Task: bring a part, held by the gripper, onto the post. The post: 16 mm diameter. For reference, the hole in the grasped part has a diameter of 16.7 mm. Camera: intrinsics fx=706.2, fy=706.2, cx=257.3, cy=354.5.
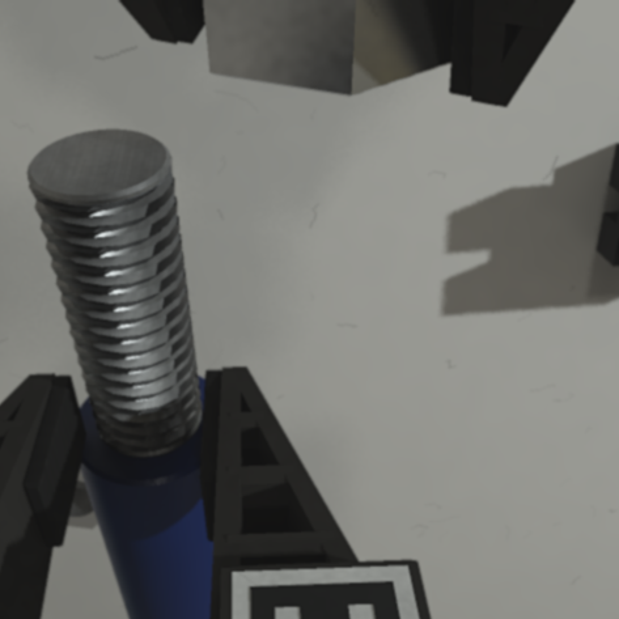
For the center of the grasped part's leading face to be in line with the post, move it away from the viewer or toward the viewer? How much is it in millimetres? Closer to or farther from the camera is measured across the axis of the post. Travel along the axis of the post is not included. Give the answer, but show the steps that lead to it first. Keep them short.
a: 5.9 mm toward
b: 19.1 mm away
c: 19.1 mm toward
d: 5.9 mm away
Leading end at (330, 40), post at (98, 159)
Gap along the axis ≈ 9.0 mm
Pushed straight on, it lands at (327, 121)
Its miss has a component of 24.9 px away from the viewer
Scale that way ≈ 4.19 px/mm
Offset = 24.9 / 4.19 = 5.9 mm
Final answer: a
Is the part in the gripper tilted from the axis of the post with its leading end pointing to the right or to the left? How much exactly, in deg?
1 degree right
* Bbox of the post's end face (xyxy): [30, 129, 166, 195]
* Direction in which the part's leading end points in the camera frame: [0.04, 0.73, 0.68]
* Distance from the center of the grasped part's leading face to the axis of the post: 26.2 mm
